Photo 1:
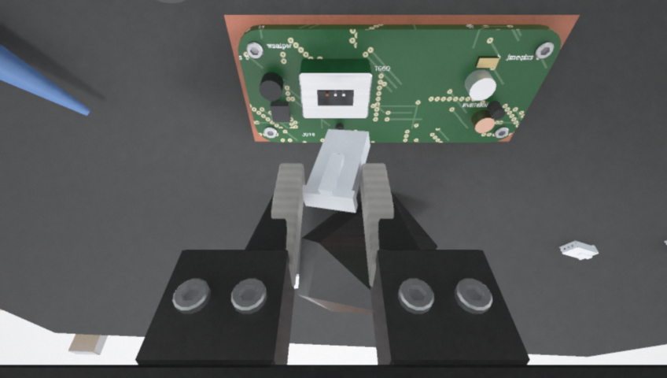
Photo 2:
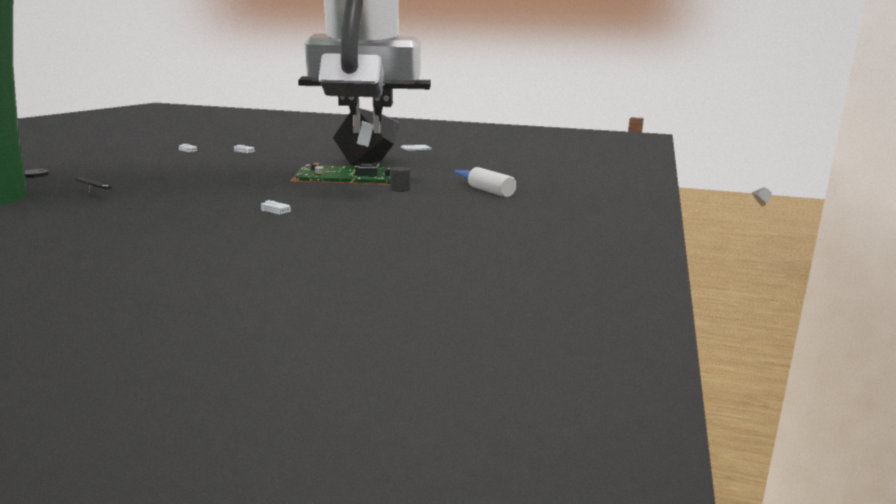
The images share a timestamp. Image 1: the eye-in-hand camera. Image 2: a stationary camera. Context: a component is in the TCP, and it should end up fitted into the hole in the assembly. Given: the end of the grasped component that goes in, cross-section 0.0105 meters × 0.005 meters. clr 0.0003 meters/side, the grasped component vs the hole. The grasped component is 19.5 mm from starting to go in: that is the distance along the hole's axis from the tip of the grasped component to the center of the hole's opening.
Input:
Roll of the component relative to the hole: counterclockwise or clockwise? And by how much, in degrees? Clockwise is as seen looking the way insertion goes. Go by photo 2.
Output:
counterclockwise, 9°
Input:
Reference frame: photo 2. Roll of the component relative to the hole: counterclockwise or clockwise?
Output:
counterclockwise
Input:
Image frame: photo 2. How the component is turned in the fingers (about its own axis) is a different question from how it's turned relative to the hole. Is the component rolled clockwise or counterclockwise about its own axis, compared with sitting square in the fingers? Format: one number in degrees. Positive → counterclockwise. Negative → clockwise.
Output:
10
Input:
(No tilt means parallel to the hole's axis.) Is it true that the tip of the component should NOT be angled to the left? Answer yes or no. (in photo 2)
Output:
yes
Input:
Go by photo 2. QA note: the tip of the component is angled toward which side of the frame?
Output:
Left
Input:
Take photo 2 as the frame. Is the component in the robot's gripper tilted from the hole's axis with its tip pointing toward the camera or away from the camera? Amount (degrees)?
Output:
toward, 4°
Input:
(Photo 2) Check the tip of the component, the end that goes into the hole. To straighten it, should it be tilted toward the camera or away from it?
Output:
Away from it
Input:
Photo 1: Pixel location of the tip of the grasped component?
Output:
(349, 136)
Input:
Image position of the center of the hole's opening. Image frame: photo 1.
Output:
(335, 97)
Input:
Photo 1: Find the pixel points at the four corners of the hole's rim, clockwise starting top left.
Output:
(316, 89), (354, 89), (353, 105), (317, 105)
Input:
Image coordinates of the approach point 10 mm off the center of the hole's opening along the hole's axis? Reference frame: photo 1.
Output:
(335, 117)
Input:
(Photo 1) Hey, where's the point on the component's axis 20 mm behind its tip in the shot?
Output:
(328, 200)
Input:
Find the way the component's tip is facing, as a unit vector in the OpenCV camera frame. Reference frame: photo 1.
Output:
[0.26, -0.79, 0.55]
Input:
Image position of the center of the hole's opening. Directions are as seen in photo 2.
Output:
(367, 164)
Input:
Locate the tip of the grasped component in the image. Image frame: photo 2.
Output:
(362, 144)
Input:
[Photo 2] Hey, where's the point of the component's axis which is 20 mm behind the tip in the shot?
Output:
(368, 123)
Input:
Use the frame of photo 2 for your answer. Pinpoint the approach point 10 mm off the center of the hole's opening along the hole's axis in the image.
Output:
(366, 154)
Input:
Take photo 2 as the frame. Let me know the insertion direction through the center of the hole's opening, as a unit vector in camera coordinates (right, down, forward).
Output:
[-0.02, 0.92, 0.39]
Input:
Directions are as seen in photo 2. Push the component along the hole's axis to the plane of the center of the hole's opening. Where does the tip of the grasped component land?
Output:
(363, 165)
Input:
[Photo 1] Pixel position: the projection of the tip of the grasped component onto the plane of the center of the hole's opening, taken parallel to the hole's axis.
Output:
(347, 95)
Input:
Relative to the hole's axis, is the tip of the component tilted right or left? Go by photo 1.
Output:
right
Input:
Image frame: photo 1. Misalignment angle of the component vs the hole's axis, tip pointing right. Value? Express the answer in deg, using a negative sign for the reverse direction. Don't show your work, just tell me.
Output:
16
